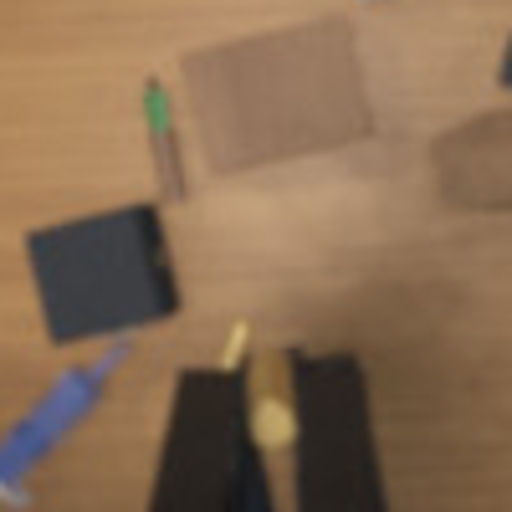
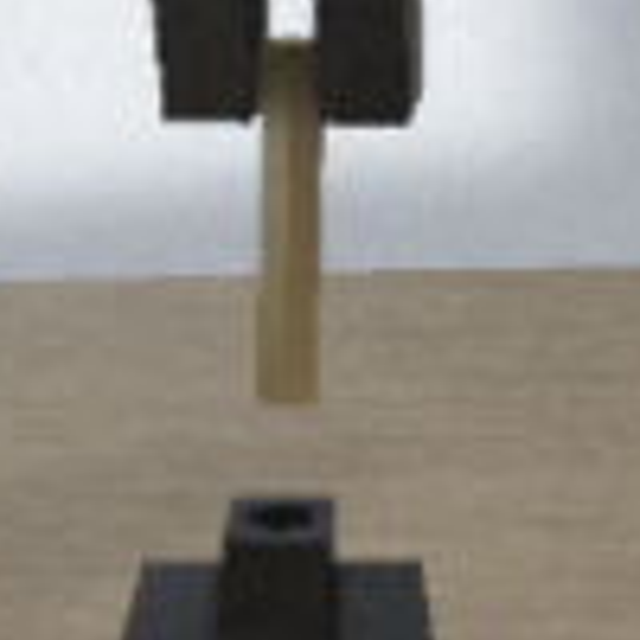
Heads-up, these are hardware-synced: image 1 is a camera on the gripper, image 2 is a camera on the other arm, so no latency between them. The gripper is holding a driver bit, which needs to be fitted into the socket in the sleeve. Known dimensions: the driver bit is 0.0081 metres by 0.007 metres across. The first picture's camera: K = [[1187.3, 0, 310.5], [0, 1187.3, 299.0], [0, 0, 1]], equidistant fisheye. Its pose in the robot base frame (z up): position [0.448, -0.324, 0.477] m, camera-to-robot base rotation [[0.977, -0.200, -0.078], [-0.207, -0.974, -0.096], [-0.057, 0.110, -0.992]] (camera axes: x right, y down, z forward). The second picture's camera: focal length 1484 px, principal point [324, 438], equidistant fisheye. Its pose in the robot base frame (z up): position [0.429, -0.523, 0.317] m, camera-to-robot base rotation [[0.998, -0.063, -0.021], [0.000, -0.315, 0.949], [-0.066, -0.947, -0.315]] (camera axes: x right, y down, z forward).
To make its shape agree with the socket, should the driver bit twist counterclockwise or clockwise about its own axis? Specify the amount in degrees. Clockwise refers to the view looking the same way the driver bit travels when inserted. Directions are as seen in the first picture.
Hard to tell from this view: somewhere between 20 degrees clockwise and 10 degrees counterclockwise. A closer look or another angle would help.
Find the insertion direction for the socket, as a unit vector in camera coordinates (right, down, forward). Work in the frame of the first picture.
[-0.01, -0.10, 1.00]
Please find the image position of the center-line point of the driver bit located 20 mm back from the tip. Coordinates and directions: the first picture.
[271, 392]
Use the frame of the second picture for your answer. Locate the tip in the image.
[288, 398]
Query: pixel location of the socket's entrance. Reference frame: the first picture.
[277, 403]
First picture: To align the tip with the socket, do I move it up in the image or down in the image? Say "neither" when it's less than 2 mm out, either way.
down
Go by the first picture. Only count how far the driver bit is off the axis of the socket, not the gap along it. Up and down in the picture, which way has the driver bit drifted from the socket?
Up
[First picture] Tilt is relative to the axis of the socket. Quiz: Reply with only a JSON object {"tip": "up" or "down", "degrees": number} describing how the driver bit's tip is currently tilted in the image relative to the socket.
{"tip": "up", "degrees": 2}
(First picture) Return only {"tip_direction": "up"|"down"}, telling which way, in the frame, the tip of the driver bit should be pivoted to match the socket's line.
{"tip_direction": "down"}
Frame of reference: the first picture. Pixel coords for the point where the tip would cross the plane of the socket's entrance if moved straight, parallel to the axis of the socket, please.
[272, 358]
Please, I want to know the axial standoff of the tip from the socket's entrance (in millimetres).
12
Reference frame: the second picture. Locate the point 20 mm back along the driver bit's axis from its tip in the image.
[291, 233]
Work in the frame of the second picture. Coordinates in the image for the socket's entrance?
[280, 517]
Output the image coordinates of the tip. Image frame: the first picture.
[270, 368]
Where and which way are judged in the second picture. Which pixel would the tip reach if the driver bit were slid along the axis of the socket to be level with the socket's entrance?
[289, 490]
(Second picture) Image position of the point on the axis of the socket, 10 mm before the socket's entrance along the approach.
[279, 434]
